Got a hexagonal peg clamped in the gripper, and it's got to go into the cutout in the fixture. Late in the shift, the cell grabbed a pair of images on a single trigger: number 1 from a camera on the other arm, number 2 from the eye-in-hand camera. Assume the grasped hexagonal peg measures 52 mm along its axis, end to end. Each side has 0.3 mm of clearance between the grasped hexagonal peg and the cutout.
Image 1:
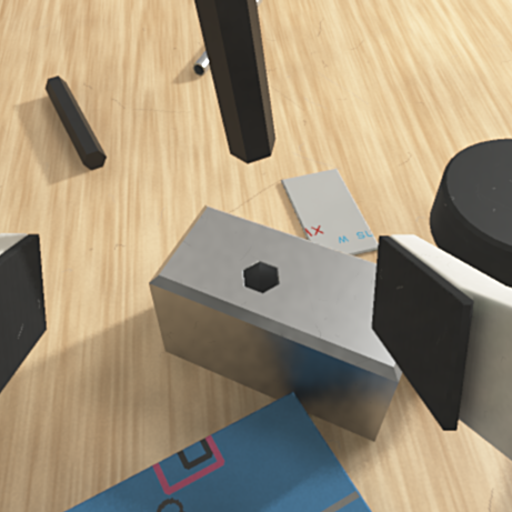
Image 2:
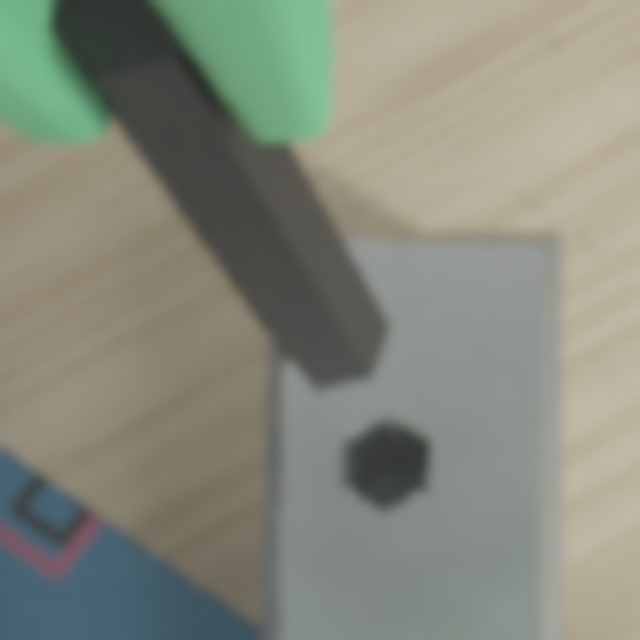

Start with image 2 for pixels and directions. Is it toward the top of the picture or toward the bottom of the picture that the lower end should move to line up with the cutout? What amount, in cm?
Down, 0.1 cm

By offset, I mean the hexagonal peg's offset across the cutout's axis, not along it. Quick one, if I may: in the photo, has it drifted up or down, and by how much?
Up, 1 mm

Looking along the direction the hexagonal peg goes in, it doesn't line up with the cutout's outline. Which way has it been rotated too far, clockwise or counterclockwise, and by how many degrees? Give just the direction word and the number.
clockwise 17

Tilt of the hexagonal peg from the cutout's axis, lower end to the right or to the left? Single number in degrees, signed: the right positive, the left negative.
7

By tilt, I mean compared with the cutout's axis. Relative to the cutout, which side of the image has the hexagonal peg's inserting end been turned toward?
Right

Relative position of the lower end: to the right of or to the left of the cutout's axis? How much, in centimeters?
Left, 0.1 cm

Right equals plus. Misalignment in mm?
-1 mm

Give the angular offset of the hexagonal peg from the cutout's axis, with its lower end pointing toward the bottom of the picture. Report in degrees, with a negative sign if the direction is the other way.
5

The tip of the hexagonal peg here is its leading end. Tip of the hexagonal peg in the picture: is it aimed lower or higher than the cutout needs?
lower
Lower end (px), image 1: [252, 146]
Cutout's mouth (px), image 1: [260, 276]
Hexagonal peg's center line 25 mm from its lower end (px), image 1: [230, 25]
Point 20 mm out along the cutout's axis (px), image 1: [261, 219]
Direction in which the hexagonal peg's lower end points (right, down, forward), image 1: [0.15, 0.55, 0.82]
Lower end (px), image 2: [335, 339]
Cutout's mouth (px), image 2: [385, 463]
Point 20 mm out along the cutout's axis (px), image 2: [368, 415]
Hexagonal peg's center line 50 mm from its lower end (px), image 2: [135, 23]
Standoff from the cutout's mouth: 4.0 cm
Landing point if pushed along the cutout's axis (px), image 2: [376, 450]
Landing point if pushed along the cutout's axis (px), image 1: [254, 277]
